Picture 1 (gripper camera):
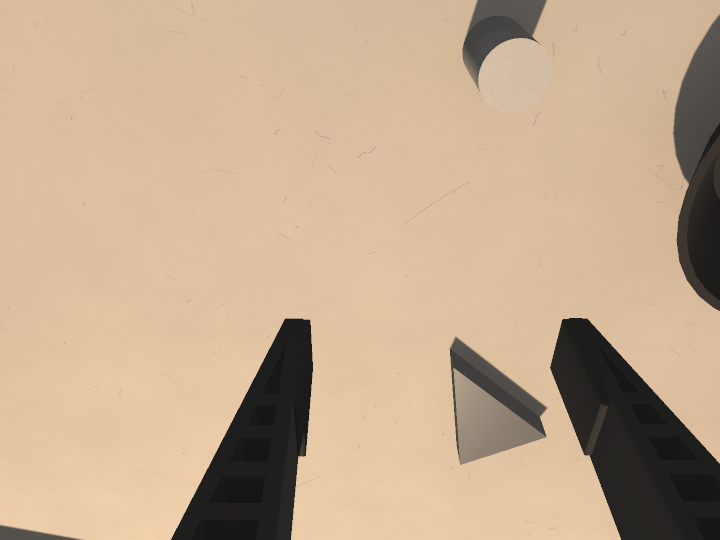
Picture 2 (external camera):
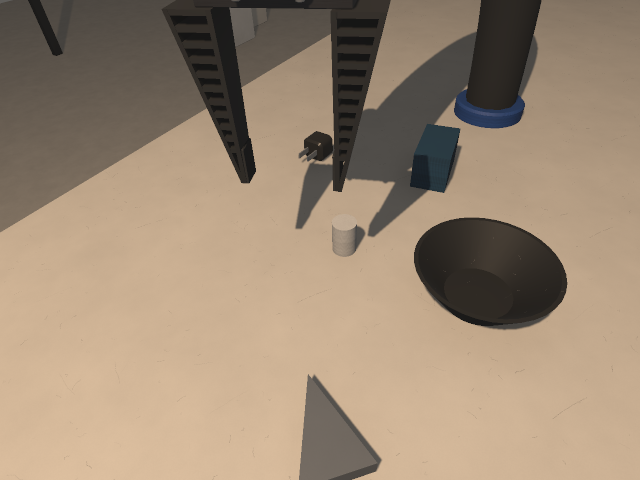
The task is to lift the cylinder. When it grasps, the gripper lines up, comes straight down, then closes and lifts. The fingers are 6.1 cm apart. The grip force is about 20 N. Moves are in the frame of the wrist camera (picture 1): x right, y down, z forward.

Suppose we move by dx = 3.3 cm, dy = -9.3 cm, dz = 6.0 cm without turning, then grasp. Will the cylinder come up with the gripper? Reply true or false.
true

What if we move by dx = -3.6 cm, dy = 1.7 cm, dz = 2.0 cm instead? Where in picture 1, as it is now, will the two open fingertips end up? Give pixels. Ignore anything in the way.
(189, 395) and (404, 394)

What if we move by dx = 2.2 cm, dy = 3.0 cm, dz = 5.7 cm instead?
(387, 409) and (562, 408)

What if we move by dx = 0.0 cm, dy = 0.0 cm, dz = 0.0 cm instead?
(311, 342) and (555, 342)

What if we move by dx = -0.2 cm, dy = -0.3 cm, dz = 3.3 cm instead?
(315, 319) and (514, 319)

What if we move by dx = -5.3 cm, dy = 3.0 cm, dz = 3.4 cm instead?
(149, 428) and (347, 427)

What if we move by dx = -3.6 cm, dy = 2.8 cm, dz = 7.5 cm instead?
(233, 392) and (394, 392)

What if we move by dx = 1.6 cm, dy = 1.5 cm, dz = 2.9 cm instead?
(373, 381) and (576, 380)
